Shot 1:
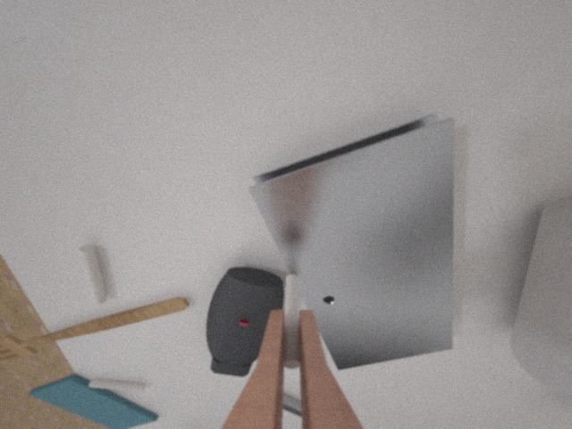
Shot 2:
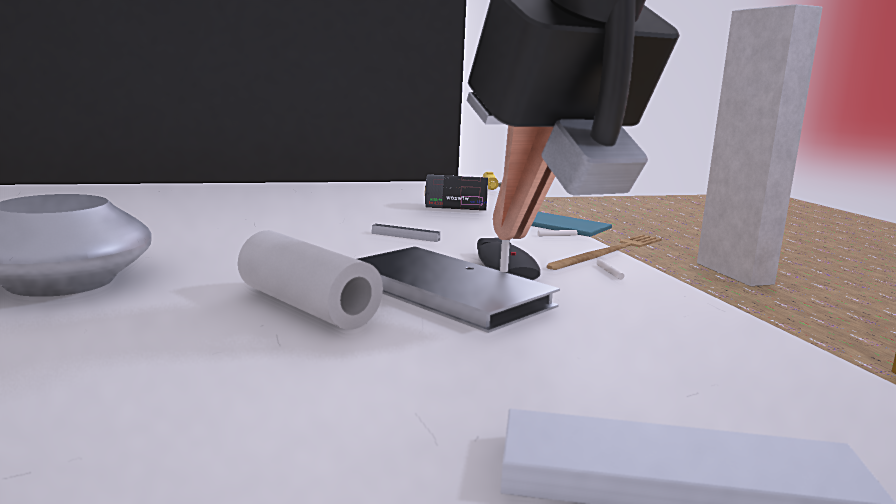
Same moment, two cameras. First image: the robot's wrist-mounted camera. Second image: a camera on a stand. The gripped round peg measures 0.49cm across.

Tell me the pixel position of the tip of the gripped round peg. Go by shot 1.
(291, 278)
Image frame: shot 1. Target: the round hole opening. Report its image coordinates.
(328, 300)
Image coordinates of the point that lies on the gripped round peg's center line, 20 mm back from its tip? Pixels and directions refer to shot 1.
(291, 320)
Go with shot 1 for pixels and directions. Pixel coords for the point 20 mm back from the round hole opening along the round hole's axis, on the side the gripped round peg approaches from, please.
(335, 342)
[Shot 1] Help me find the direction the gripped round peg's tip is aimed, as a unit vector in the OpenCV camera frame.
[-0.01, -0.51, 0.86]
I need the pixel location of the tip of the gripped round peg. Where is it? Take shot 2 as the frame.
(503, 271)
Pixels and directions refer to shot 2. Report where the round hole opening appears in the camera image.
(469, 268)
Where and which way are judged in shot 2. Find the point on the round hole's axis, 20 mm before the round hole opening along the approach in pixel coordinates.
(471, 238)
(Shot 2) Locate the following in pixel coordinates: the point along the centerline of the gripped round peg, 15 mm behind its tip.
(505, 248)
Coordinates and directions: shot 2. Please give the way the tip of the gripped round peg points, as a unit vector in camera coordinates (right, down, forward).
[-0.04, 0.96, 0.27]
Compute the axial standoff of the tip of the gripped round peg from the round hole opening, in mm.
0.6 mm
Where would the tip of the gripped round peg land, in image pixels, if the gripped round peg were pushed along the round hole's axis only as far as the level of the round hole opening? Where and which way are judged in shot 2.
(503, 271)
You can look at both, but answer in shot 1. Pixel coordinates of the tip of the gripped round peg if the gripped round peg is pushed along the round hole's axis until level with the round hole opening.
(291, 277)
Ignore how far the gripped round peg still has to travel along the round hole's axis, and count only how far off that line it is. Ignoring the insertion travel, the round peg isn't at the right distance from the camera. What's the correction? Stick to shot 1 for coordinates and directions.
Move it farther from the camera.
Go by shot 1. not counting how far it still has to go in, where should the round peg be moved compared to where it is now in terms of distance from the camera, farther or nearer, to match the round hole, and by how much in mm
farther, 16.1 mm
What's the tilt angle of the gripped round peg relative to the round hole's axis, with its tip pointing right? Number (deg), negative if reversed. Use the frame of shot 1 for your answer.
0
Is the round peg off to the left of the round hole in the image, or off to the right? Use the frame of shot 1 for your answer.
It's off to the left.
